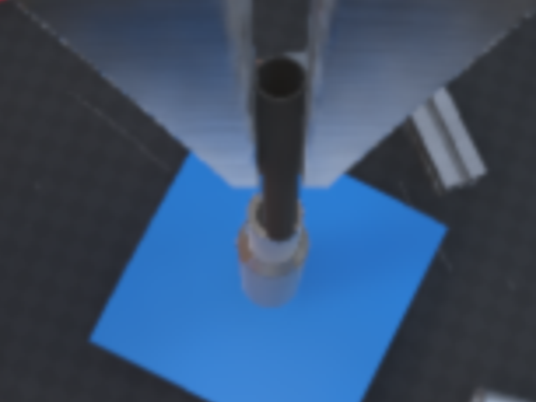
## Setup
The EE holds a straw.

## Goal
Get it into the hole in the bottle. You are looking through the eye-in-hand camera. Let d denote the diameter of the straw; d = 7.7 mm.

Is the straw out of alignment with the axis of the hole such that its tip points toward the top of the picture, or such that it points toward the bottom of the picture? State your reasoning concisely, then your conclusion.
Tip at (280, 226)
50 mm back along its center line: (280, 147)
If it were straight, that would be at (287, 156)
The difference has a component of 9.5 px toward the top of the picture
At about 5.25 px/mm, that's 9.5 / 5.25 = 1.8 mm
Its tail end leans asin(1.8 / 50) = 2° that way, so its tip points toward the bottom of the picture
Answer: Down
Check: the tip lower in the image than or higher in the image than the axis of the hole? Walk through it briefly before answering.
Tip at (280, 226), hole at (275, 213)
Gap along the axis ≈ 28.2 mm
Pushed straight in, it lands at (277, 252)
Its miss has a component of 38.9 px toward the bottom of the picture
Scale that way ≈ 3.52 px/mm
Offset = 38.9 / 3.52 = 11.1 mm
Answer: Lower
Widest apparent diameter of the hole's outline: 40 px
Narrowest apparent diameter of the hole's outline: 37 px
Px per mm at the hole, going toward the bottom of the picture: 3.5
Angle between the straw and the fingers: 0°
